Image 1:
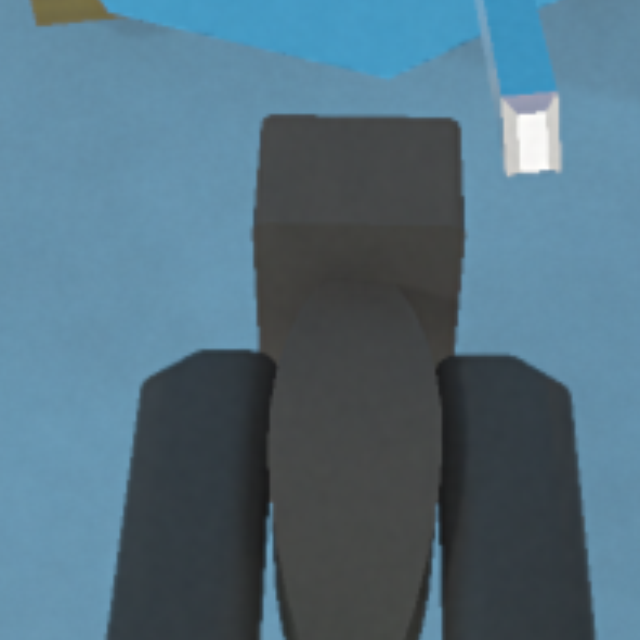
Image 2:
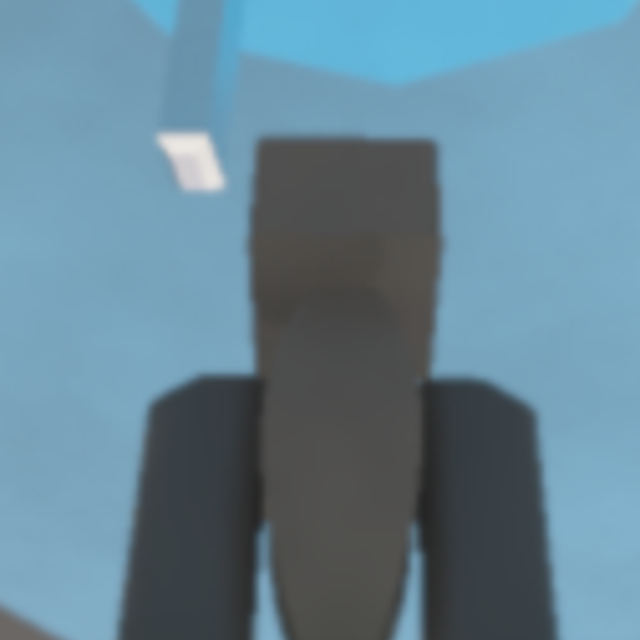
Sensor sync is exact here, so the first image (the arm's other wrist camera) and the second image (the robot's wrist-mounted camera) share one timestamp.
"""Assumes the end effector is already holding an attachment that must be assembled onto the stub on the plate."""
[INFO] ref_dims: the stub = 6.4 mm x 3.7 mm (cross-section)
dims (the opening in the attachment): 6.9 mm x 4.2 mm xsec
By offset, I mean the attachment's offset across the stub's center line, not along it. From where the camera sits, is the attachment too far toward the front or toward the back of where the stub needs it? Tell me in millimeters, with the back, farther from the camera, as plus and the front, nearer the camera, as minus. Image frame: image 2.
-2.6 mm
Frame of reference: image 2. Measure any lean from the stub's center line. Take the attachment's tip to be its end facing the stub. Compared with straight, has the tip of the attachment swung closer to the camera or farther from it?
farther
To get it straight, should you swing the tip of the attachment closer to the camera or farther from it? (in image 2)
closer
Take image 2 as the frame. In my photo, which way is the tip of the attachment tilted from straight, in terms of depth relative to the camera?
Away from the camera
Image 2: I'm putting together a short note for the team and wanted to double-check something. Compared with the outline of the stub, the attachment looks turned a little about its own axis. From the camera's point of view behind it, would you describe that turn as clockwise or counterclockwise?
Clockwise
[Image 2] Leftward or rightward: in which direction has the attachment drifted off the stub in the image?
Rightward
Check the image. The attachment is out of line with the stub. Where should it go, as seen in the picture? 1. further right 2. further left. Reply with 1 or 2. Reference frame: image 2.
2
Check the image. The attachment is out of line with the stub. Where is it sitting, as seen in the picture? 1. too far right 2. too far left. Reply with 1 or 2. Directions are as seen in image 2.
1
